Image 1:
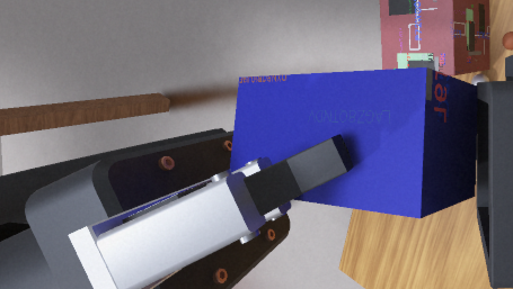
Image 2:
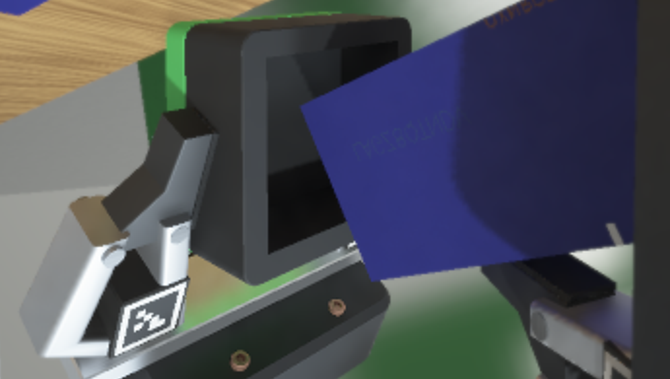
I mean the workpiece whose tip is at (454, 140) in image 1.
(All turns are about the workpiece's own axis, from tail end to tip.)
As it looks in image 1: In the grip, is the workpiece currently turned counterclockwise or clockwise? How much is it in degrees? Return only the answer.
8 degrees clockwise
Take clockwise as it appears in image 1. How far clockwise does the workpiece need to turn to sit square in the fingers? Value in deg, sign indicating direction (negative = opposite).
-8
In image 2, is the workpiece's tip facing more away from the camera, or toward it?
away
